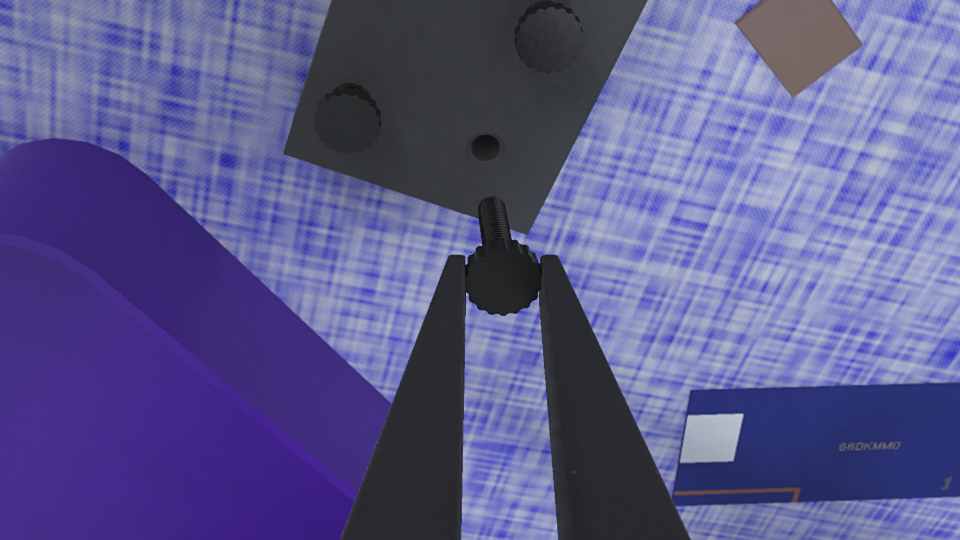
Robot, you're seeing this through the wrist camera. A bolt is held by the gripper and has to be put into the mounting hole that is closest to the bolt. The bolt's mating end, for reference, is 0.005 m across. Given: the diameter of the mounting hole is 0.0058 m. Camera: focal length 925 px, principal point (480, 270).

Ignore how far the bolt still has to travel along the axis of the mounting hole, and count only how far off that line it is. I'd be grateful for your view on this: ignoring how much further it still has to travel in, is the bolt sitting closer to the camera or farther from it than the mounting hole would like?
closer
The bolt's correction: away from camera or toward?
Away from the camera.
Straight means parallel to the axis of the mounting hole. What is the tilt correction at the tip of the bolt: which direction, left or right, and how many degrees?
Right, 2°
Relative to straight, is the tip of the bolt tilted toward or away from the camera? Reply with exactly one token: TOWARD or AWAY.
AWAY
